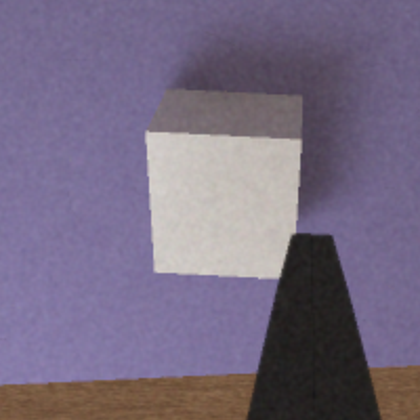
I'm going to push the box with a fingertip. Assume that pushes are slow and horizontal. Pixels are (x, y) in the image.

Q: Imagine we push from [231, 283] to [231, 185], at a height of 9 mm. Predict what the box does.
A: It slides along with almost no turn.
